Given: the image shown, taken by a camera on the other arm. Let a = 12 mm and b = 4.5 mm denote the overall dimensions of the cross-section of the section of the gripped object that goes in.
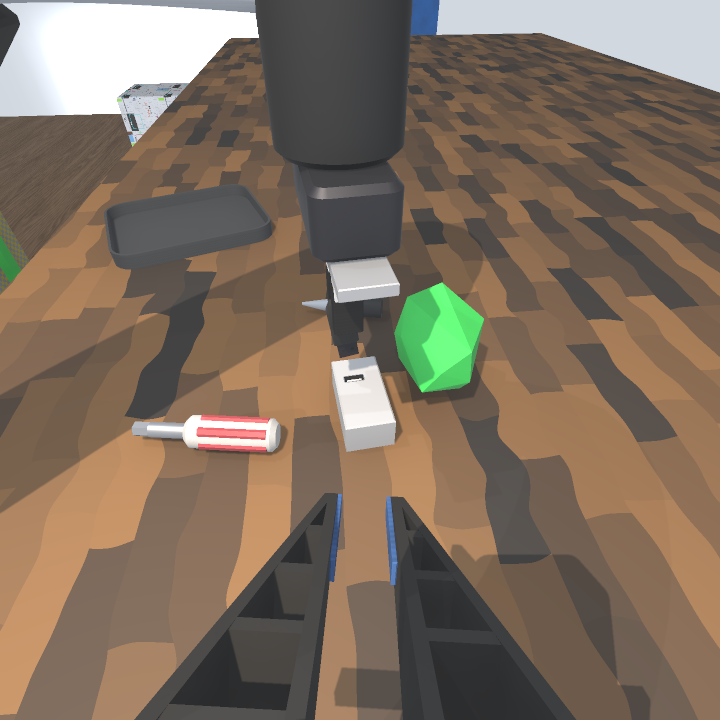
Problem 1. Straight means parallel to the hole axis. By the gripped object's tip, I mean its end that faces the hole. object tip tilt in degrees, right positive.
7.4
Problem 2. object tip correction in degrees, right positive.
-7.4
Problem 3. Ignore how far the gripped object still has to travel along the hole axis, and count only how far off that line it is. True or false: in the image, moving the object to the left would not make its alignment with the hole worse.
False
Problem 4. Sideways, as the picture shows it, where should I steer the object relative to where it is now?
Further right
